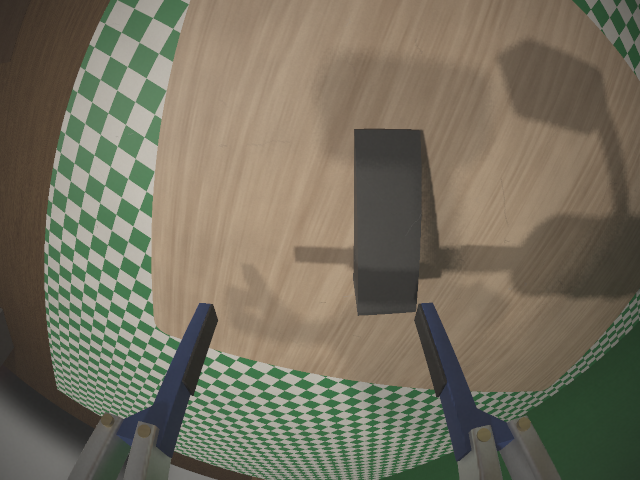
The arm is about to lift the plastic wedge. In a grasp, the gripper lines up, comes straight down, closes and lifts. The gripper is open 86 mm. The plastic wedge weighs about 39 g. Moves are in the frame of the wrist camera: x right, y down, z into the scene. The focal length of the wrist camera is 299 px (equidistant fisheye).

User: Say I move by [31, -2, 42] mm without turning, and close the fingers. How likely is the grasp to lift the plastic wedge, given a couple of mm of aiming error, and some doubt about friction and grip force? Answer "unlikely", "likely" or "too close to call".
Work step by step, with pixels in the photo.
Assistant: Open fingertips: [295, 292] and [443, 289]
Their height above the table: 11 mm
Way in: clear.
The fingers overlap it by 18 mm from their tips.
Width at the pads: 30 mm
Once gripped, the pads press on it head-on.
Weight: about 39 g
Center of mass: [385, 242], 30 mm horizontally from the middle of where it's gripped
The pads can hold that.
Answer: likely
